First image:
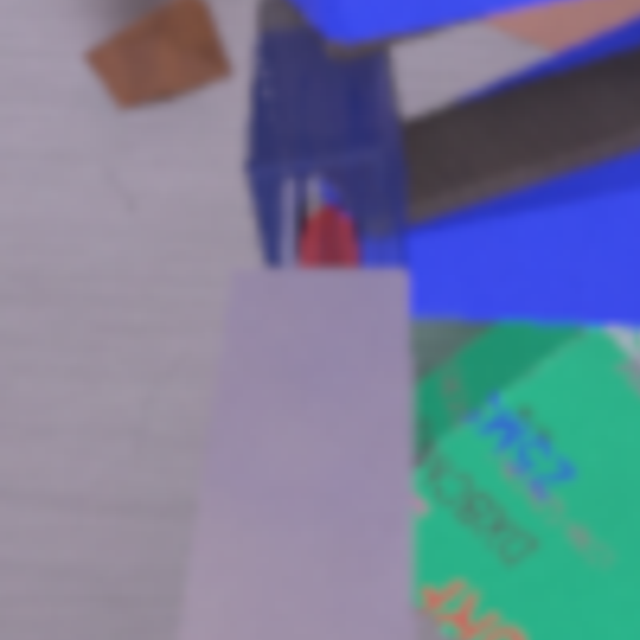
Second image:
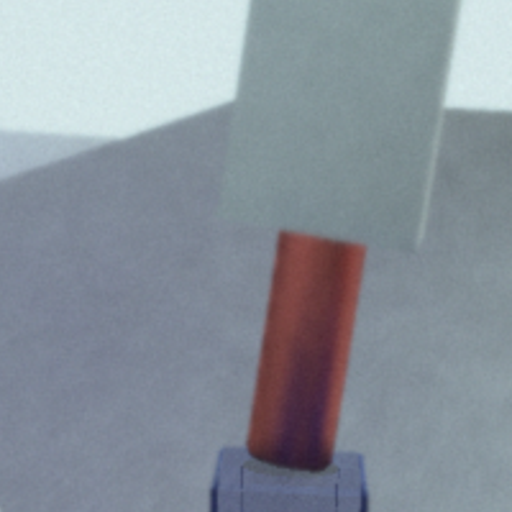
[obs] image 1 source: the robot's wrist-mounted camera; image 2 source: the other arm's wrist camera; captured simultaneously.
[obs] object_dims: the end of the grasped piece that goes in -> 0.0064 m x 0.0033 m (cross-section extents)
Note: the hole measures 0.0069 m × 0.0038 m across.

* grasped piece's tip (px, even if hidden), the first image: (329, 252)
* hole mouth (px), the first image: (327, 245)
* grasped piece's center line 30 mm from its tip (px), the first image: (313, 523)
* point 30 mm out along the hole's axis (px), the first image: (321, 573)
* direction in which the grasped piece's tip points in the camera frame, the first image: [0.03, -0.32, 0.95]
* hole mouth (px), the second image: (290, 466)
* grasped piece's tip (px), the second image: (287, 460)
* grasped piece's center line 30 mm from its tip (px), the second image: (353, 44)
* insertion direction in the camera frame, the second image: [-0.04, 1.00, 0.07]
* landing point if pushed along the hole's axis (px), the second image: (287, 466)
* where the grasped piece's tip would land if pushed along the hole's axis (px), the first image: (329, 248)
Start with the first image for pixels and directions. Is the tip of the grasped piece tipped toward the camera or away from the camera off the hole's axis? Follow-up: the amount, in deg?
away, 6°
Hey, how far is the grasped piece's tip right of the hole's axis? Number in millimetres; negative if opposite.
+0.1
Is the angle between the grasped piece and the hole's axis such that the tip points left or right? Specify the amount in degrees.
right, 1°
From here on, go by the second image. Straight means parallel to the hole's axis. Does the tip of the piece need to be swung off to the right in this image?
Yes.
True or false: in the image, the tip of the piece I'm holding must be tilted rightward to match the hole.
True
